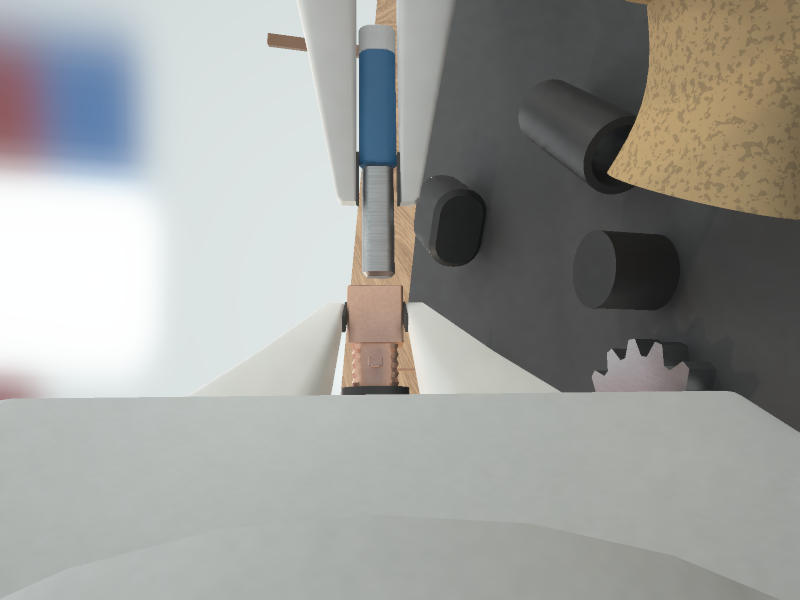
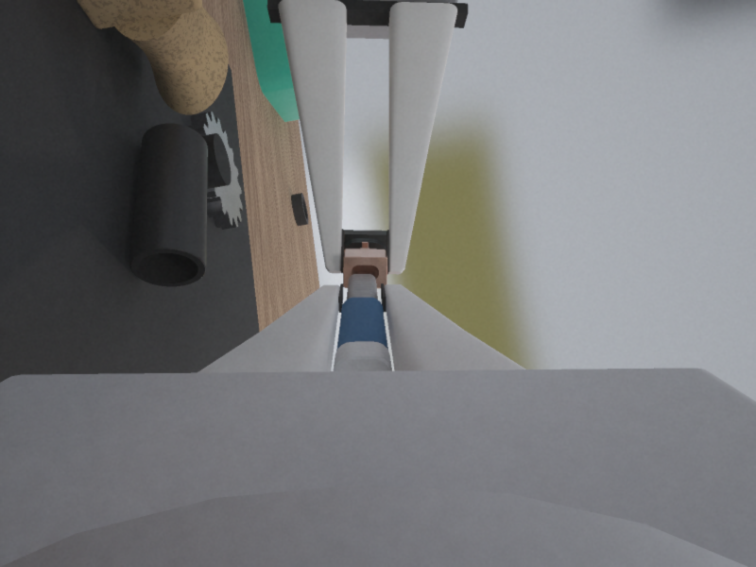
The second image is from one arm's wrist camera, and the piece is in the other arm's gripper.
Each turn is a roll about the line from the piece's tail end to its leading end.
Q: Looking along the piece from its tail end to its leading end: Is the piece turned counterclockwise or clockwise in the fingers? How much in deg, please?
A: 0.0°

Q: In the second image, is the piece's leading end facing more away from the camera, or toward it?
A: Toward
